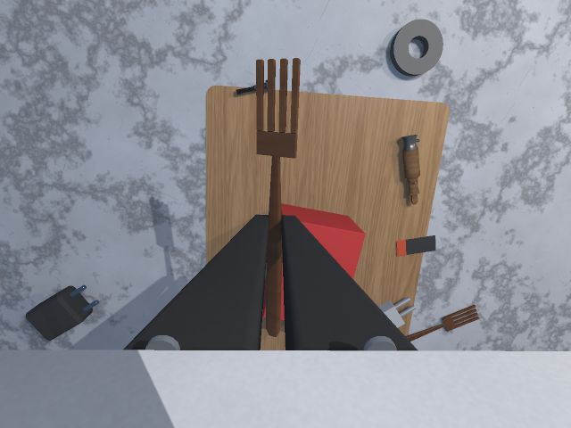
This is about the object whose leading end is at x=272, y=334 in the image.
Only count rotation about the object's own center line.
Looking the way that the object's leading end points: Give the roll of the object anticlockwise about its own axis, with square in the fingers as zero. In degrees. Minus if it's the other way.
-26
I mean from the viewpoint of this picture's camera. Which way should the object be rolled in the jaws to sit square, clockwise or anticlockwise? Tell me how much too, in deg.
anticlockwise, 26°
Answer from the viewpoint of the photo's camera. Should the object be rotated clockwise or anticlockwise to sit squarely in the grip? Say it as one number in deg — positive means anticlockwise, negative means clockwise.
26
